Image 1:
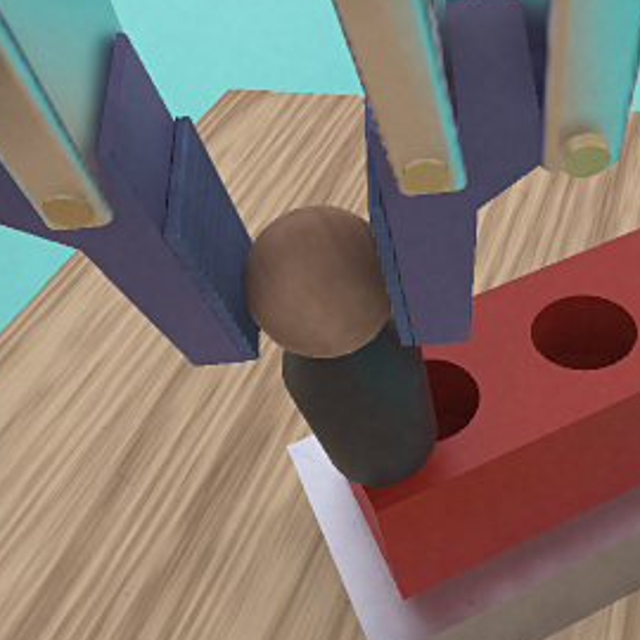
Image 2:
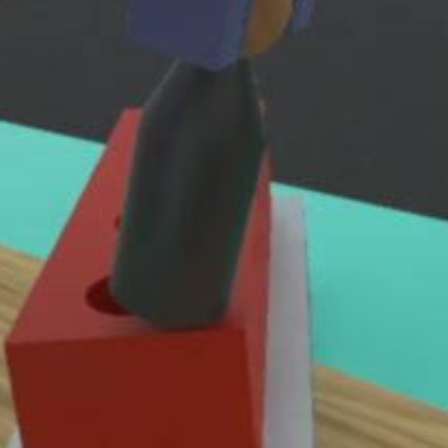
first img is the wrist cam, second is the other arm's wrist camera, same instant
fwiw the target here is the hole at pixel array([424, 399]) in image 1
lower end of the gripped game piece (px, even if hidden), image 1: (380, 432)
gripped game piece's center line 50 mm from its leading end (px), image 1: (336, 318)
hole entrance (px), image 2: (144, 289)
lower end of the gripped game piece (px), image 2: (169, 294)
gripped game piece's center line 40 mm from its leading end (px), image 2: (208, 108)
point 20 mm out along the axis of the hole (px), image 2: (133, 199)
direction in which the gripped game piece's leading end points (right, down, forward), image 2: [-0.22, 0.88, 0.42]
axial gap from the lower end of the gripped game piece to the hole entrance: 4.4 mm
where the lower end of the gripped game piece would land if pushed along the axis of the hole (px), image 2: (171, 314)
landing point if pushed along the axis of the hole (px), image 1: (384, 444)
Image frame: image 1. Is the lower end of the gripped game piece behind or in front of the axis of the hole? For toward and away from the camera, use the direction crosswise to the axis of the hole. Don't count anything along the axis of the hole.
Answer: in front
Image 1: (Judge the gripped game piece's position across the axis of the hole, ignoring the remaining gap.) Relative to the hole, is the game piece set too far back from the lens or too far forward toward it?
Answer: Too far forward toward the lens, 9.6 mm.
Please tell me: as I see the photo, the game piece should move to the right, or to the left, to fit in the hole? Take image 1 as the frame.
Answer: To the right
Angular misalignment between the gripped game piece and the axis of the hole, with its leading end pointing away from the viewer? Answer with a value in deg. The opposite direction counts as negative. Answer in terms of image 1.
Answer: +18
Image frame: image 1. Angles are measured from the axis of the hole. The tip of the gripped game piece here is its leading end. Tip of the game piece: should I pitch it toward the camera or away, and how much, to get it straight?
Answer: Toward, 18°
